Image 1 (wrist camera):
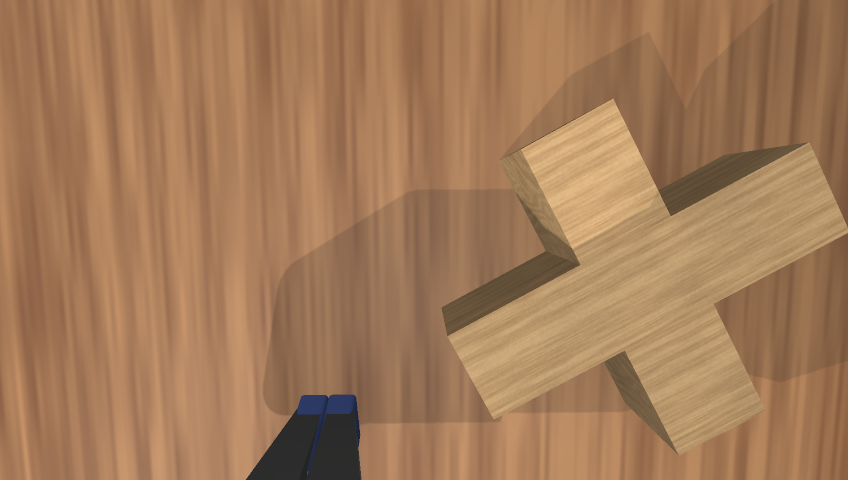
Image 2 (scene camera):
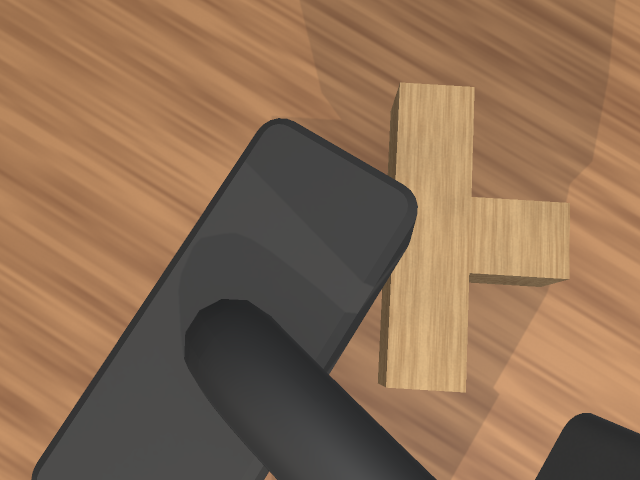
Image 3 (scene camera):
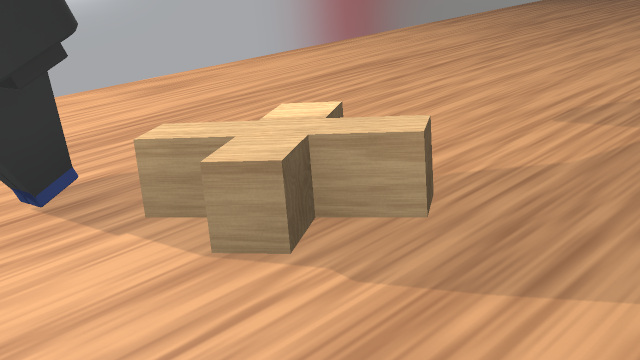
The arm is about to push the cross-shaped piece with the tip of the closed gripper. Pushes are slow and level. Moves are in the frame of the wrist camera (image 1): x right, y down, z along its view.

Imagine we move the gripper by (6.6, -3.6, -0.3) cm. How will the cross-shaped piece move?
It slides along with almost no turn.
